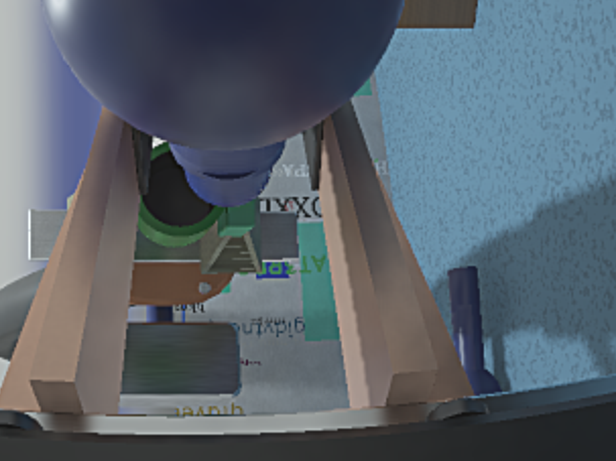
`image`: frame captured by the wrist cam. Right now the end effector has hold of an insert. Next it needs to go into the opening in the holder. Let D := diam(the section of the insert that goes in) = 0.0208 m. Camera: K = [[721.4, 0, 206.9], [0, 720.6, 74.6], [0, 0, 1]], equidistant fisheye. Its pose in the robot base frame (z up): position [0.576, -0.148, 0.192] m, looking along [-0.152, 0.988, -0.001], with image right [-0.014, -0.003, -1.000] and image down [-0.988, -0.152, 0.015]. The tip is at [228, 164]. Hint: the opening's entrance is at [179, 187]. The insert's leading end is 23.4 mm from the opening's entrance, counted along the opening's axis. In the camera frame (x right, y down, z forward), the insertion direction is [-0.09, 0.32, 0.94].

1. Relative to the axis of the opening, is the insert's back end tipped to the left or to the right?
Left

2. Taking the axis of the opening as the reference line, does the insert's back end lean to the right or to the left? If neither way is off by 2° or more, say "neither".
Left

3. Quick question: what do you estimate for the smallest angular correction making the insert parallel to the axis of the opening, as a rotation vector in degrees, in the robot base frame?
[6, 4, -3]
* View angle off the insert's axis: 14°

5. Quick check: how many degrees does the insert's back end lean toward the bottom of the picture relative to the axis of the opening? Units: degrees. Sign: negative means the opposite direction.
-3

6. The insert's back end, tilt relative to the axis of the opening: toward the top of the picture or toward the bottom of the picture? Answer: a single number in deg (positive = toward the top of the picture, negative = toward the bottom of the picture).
3
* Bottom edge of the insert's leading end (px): [228, 205]
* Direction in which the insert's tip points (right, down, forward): [0.03, 0.37, 0.93]

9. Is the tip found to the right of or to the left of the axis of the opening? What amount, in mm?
Right, 10.1 mm

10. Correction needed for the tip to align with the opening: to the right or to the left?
Left

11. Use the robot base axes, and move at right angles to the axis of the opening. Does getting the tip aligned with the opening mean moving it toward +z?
Yes

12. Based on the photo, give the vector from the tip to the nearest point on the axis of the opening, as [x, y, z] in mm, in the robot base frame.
[-0.8, -1.5, 10.1]
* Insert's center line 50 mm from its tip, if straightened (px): [264, 104]
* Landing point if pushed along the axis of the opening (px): [217, 182]

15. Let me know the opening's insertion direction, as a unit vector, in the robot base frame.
[-0.46, 0.88, 0.10]

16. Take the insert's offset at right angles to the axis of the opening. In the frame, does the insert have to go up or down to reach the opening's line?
It has to go down in the frame.

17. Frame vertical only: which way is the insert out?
Toward the top
